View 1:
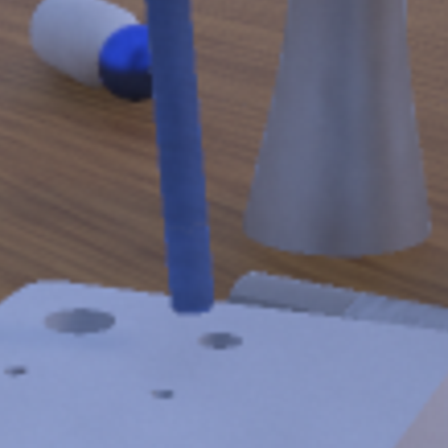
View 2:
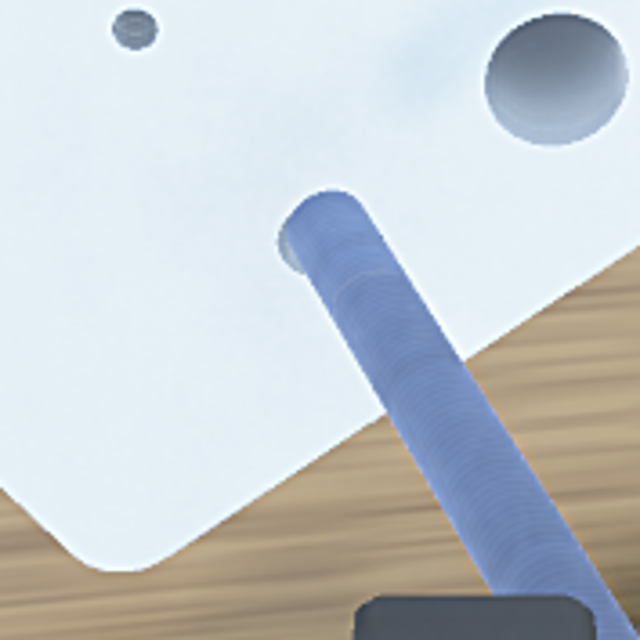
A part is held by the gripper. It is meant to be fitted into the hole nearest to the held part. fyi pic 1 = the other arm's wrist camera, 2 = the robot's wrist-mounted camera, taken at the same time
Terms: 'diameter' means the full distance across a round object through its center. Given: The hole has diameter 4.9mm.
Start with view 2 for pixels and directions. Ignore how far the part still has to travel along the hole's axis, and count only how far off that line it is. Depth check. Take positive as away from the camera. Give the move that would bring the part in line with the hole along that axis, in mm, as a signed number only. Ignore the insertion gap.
+3.5
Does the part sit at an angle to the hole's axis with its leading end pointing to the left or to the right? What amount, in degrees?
11° left
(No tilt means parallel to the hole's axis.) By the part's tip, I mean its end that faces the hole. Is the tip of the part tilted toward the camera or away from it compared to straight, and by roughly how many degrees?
Toward the camera, 3°
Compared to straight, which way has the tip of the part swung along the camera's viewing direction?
Toward the camera
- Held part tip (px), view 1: (193, 311)
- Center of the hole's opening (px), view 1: (219, 340)
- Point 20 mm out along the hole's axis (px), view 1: (223, 163)
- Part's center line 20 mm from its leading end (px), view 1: (177, 126)
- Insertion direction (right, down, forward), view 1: [0.05, 0.92, 0.38]
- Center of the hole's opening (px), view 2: (319, 241)
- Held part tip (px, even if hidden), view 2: (323, 222)
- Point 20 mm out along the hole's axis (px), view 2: (357, 429)
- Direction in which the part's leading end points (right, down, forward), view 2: [-0.40, -0.57, 0.72]
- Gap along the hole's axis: 0.41 cm
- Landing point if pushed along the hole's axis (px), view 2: (316, 187)
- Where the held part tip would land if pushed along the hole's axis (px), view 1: (192, 347)
